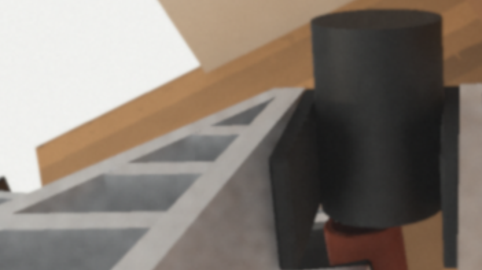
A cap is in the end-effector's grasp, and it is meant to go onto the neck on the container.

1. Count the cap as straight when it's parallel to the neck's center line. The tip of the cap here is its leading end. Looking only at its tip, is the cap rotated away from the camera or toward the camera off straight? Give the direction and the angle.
Toward the camera, 2°

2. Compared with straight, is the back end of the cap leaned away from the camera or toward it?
Away from the camera
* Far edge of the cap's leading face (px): [379, 184]
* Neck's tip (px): [361, 219]

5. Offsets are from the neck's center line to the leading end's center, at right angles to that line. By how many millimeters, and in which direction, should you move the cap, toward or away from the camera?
3.0 mm away from the camera

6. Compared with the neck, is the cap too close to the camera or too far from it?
Too close

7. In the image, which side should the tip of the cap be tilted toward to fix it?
Right

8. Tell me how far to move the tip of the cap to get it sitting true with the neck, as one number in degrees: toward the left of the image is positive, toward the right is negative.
-6°
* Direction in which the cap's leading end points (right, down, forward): [0.02, 0.96, 0.27]
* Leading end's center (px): [384, 205]
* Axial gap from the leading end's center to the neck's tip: 2.8 mm
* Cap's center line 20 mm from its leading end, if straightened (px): [361, 56]
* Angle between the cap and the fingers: 94°
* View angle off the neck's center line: 66°
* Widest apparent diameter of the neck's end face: 78 px
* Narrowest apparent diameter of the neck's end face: 31 px
